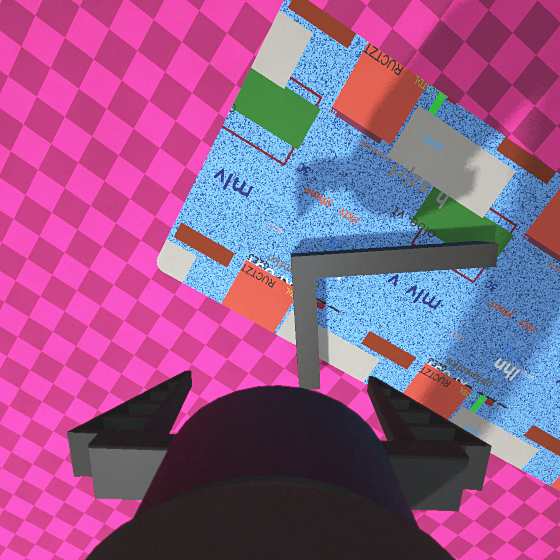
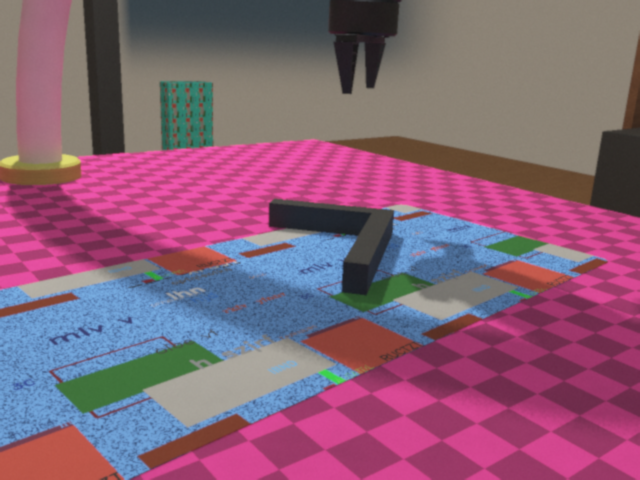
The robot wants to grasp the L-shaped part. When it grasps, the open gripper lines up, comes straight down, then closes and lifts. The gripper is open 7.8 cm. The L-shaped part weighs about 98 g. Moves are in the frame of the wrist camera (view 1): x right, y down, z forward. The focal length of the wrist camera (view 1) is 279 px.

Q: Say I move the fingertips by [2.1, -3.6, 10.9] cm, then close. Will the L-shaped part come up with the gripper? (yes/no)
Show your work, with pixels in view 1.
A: Open fingertips: [258, 289] and [351, 292]
Their height above the table: 1.3 cm
Way in: clear.
The fingers overlap it by 1.0 cm from their tips.
Width at the pads: 1.8 cm
Once gripped, the pads press on it about 5° from head-on.
Weight: about 98 g
Center of mass: [355, 287], 4.3 cm horizontally from the middle of where it's gripped
The pads can hold that.
Answer: yes

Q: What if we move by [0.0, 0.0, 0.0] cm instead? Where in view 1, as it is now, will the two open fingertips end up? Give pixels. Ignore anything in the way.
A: [191, 378] and [367, 384]

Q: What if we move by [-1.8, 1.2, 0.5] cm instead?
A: [155, 400] and [324, 405]

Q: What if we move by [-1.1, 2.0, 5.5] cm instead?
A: [201, 378] and [322, 382]
